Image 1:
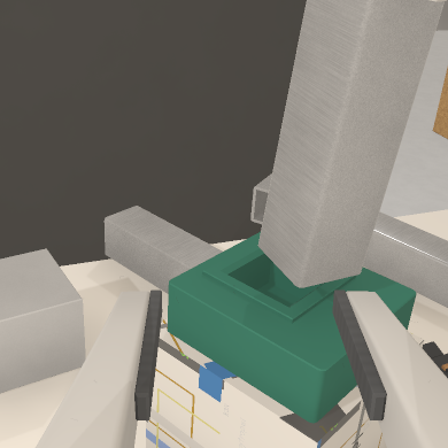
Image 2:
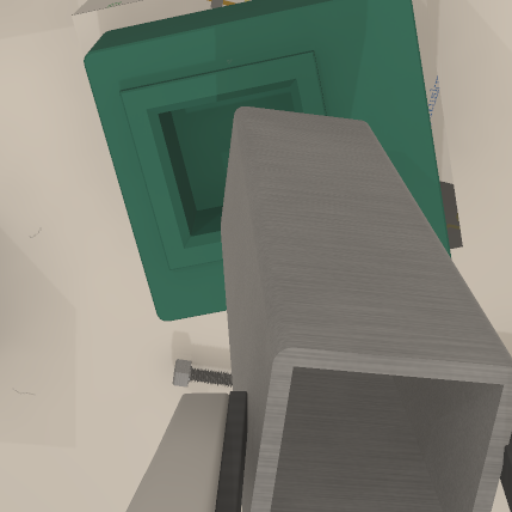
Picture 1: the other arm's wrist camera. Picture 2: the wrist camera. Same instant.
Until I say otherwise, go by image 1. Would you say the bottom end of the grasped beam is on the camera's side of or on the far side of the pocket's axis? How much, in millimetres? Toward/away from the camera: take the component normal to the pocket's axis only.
camera's side, 8 mm

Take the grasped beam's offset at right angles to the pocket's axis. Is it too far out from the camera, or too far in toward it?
Too far in toward the camera, 8 mm.

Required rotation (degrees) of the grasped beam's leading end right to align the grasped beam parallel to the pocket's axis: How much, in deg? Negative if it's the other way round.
+5

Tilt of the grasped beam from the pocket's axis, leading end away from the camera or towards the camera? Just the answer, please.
away

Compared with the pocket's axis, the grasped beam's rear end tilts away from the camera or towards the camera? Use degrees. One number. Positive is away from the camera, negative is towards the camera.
-3

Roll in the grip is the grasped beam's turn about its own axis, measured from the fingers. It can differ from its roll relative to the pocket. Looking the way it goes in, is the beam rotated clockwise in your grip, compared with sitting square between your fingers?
Yes

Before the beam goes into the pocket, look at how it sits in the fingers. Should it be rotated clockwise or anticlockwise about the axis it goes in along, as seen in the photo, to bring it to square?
It should be rotated anticlockwise.

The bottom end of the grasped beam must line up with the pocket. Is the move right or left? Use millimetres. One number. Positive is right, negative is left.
-10

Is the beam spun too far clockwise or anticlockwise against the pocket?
clockwise

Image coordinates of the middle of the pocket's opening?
[280, 271]

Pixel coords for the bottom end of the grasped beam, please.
[308, 258]

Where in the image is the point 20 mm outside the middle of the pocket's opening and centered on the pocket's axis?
[285, 229]

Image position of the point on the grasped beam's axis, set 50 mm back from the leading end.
[338, 140]

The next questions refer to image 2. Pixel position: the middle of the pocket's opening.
[238, 166]

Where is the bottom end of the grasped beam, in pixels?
[294, 179]

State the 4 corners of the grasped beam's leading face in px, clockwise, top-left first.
[235, 104], [371, 121], [349, 249], [219, 235]

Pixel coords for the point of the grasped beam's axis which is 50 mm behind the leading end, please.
[319, 263]

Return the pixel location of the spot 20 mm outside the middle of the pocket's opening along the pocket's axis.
[233, 195]

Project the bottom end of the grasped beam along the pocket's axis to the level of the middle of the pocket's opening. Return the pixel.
[294, 161]

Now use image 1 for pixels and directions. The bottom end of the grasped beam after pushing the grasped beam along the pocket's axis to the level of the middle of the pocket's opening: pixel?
[304, 286]

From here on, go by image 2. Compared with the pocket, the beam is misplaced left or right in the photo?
Right

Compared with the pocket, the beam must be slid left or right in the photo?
Left

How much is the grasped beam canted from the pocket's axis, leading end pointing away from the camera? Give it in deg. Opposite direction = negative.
+2
